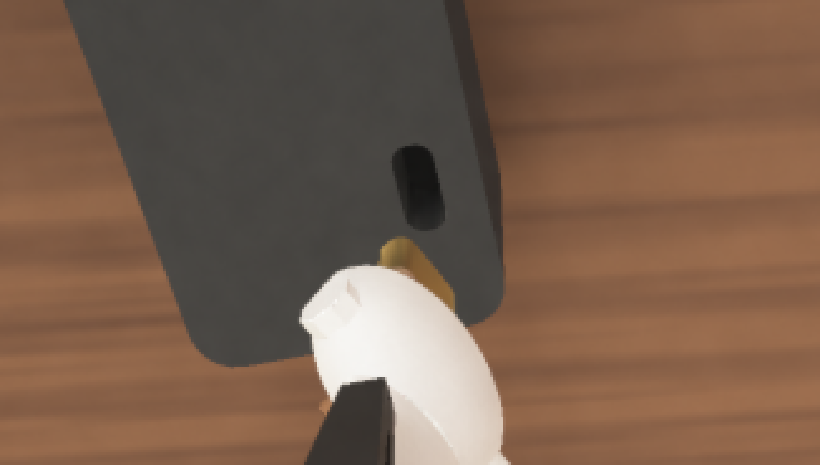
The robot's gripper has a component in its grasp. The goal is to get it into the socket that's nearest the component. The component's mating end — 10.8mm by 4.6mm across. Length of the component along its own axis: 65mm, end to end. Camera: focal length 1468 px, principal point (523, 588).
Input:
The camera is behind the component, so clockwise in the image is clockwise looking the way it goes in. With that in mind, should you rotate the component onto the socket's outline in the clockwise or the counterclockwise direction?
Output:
Rotate it in the clockwise direction.
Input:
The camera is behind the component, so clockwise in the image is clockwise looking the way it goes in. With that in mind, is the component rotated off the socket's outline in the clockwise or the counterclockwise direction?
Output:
It's rotated off in the counterclockwise direction.
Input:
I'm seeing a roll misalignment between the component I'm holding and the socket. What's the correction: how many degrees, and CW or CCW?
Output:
25° CW
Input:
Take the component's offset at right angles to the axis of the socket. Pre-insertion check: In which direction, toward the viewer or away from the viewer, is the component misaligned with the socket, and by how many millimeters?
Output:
Away from the viewer, 1.9 mm
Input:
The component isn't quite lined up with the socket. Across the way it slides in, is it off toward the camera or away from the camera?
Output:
away
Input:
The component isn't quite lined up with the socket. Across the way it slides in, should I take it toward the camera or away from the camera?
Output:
toward
